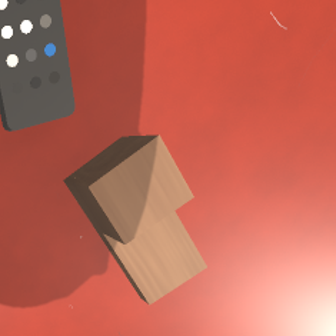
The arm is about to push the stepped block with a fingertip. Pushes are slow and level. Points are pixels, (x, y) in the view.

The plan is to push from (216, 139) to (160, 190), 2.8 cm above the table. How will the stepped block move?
It slides along with almost no turn.
